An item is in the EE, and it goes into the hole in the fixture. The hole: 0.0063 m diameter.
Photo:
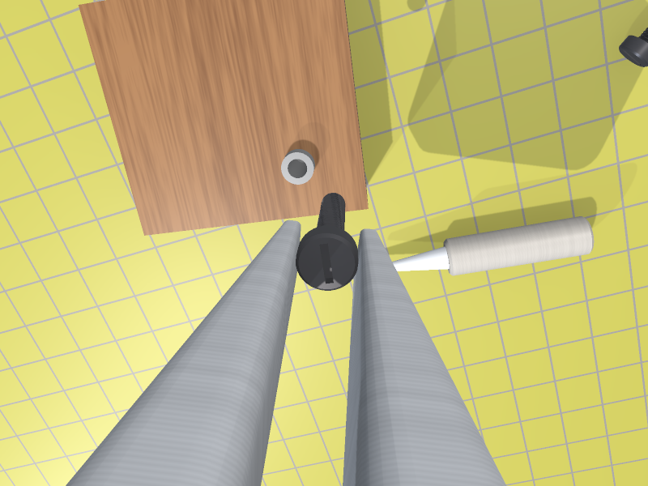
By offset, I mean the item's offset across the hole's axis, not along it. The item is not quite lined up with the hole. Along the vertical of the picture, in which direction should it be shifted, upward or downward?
Downward
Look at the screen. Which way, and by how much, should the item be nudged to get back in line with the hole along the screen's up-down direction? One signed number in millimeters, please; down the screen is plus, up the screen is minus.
+1.6 mm
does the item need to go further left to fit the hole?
yes
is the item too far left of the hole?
no
